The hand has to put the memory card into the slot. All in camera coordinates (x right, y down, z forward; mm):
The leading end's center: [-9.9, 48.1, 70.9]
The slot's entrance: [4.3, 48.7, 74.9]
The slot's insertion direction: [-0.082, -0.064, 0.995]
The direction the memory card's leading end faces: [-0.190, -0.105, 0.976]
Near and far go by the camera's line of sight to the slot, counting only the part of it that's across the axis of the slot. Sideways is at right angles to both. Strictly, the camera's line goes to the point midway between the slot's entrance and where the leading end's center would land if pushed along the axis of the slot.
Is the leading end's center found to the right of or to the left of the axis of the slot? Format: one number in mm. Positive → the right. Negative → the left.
-14
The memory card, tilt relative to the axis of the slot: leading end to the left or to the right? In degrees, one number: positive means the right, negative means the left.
-6
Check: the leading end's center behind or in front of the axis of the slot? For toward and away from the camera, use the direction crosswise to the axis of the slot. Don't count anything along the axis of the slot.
In front
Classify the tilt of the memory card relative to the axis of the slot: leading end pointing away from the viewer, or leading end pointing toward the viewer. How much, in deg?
Toward, 3°
